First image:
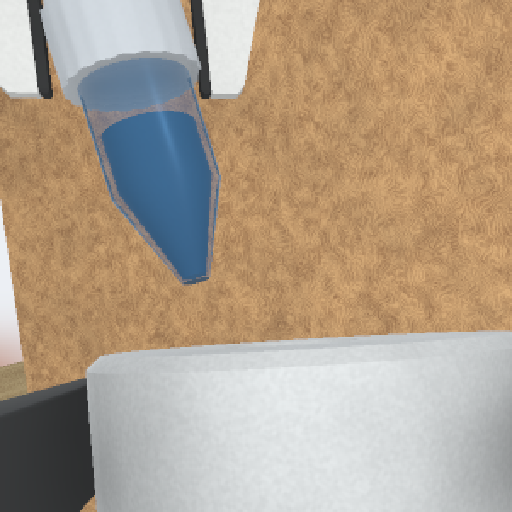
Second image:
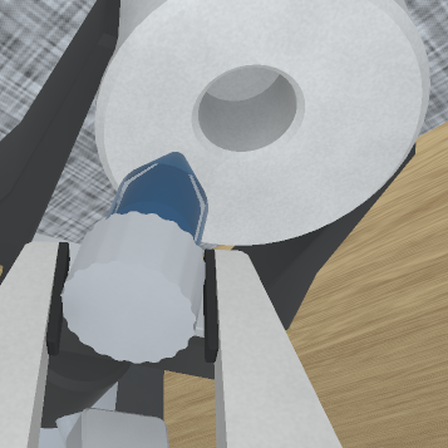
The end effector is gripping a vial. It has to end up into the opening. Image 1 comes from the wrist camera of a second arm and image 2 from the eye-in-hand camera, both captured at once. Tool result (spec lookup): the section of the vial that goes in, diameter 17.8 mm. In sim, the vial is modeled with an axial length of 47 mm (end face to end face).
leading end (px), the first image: (196, 281)
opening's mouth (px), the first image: (292, 343)
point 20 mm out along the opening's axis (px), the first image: (285, 229)
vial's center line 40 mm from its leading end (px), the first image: (124, 50)
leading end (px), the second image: (175, 161)
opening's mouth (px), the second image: (247, 116)
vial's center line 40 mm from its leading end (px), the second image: (136, 286)
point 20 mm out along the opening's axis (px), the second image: (258, 178)
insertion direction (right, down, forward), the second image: [0.00, -0.81, 0.59]
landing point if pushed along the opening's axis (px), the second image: (173, 127)
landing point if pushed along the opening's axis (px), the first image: (200, 349)

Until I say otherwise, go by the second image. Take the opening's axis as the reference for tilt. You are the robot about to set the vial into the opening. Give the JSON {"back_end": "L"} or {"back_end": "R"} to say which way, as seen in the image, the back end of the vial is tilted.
{"back_end": "L"}

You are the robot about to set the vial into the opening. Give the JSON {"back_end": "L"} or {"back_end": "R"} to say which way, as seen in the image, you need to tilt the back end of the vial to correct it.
{"back_end": "R"}

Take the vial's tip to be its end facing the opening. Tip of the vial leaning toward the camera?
No

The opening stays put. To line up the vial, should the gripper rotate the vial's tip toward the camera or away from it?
Rotate the tip 10° toward the camera.

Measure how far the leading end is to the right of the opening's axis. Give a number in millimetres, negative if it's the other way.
-15.9

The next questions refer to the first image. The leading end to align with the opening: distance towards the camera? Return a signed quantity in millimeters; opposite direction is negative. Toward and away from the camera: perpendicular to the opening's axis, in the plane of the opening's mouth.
-4.7

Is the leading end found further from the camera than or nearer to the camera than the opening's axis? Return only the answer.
nearer
